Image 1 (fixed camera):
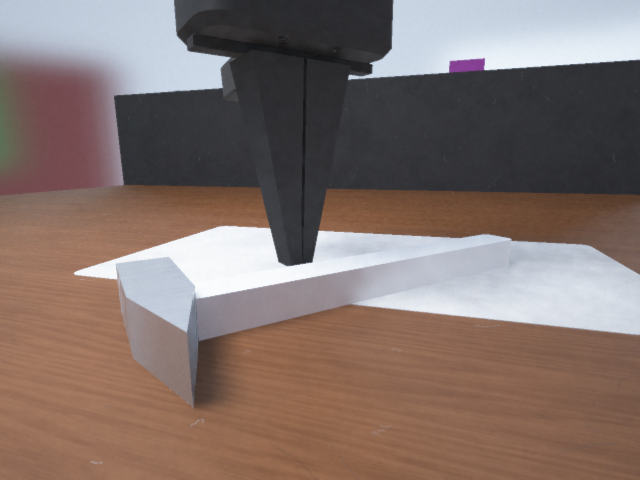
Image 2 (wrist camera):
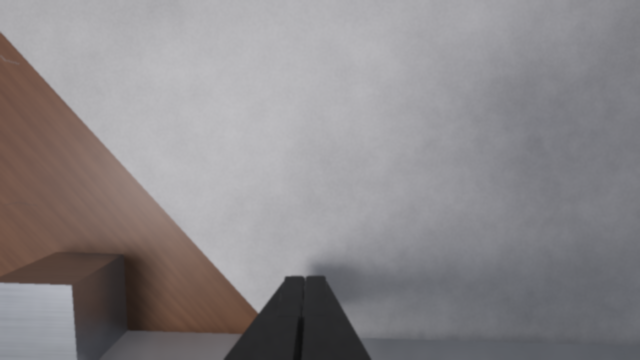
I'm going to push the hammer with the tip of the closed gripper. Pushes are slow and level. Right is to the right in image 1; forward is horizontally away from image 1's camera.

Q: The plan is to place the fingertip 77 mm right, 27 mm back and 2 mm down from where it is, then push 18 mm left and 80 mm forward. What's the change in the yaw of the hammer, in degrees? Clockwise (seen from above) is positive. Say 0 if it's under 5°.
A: -25
